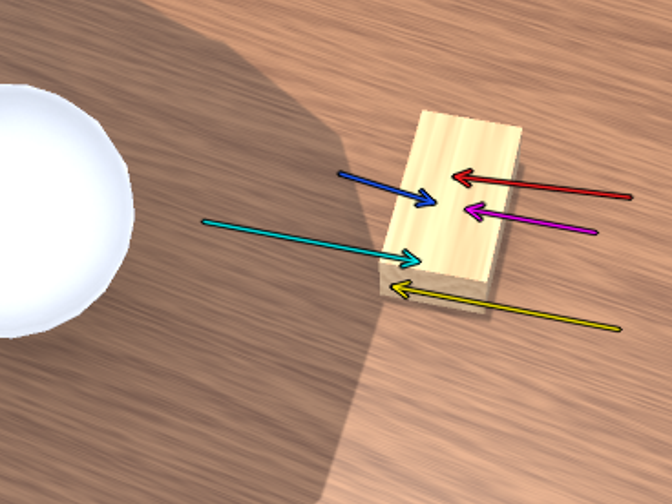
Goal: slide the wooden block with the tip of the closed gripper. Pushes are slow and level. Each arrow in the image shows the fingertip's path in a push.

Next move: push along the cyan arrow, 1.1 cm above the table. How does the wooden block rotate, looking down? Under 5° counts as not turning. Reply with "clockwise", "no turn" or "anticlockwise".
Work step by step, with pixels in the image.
The push goes from [203, 221] to [417, 261].
In the image, it goes mostly right.
The center of mass is at [452, 209]. Projected to the push's height, it's at [452, 201].
The push's line passes below the center of mass.
Pushing right, below the center of mass, turns it counterclockwise.
Answer: anticlockwise
